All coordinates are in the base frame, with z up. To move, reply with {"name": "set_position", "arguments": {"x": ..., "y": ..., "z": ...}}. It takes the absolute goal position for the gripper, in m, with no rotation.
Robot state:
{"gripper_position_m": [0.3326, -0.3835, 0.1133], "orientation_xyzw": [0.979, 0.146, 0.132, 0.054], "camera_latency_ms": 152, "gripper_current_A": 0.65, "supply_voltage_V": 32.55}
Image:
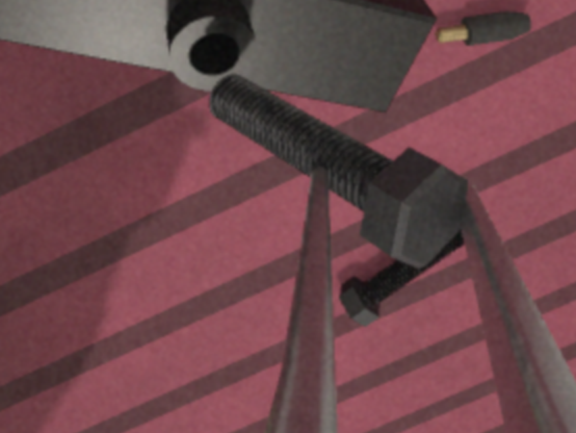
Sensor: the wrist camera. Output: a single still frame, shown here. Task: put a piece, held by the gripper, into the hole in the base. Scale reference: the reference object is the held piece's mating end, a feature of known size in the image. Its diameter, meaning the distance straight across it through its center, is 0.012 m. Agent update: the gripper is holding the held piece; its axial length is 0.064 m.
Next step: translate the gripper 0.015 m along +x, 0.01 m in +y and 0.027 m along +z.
{"name": "set_position", "arguments": {"x": 0.3476, "y": -0.3735, "z": 0.1403}}
